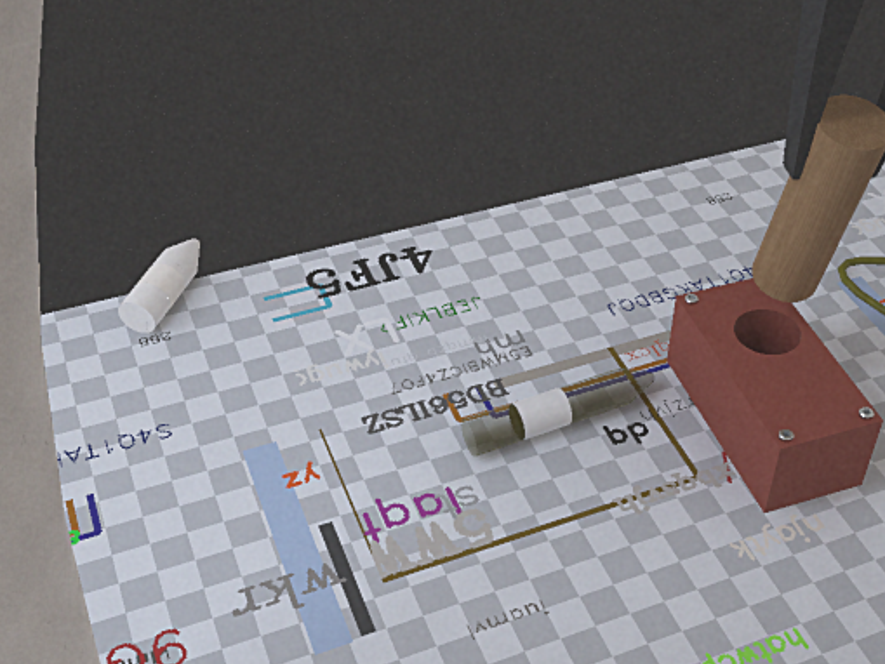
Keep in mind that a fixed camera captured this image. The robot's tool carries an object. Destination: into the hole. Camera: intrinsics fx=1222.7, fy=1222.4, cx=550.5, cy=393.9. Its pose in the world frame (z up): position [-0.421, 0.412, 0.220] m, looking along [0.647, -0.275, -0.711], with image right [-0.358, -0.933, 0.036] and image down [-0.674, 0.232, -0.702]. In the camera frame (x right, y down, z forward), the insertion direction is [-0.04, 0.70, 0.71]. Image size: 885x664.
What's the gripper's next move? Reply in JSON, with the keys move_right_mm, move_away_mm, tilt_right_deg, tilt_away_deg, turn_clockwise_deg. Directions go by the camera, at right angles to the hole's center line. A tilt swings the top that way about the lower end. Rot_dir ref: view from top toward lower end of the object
{"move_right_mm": -2.2, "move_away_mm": -11.9, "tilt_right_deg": -8, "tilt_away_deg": 8, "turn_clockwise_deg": 0}

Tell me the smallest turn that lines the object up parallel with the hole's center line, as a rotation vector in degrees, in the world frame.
[-2, 11, 0]

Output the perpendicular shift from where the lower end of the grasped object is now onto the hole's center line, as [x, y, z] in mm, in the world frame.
[-8.3, 8.8, 0.0]

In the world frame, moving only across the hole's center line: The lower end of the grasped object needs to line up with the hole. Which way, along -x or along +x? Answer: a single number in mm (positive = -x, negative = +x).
8

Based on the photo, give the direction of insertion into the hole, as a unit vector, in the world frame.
[0.00, 0.00, -1.00]

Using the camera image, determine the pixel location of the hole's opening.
(767, 331)

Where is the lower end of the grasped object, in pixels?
(784, 275)

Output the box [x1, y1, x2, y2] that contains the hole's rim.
[733, 309, 801, 354]

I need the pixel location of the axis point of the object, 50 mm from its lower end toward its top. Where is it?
(819, 199)

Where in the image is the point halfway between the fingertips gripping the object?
(828, 173)

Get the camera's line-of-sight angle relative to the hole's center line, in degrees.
48.8°

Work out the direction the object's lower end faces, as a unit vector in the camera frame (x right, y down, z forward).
[-0.14, 0.56, 0.81]

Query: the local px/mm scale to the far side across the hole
1.4

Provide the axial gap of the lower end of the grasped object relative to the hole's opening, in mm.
25 mm

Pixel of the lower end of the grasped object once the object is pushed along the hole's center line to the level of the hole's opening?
(775, 316)

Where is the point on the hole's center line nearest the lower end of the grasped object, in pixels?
(776, 291)
